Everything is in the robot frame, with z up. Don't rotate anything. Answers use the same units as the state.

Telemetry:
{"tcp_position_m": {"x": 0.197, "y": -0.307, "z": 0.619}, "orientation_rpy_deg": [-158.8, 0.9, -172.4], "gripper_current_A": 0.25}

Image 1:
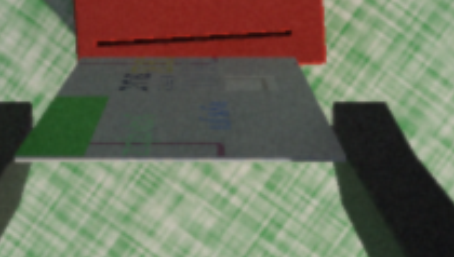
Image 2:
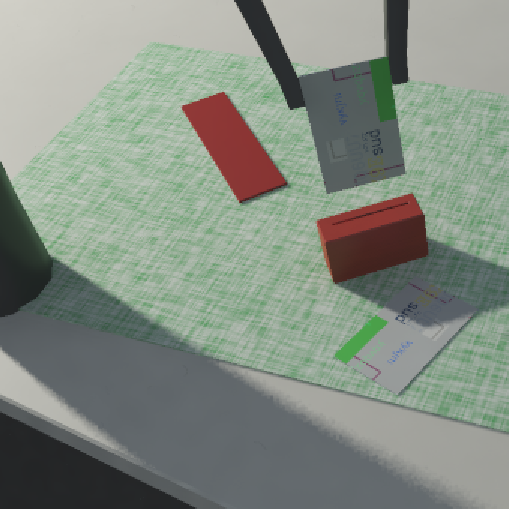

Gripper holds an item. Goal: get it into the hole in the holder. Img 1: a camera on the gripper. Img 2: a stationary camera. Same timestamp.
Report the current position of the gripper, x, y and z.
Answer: {"x": 0.197, "y": -0.307, "z": 0.619}
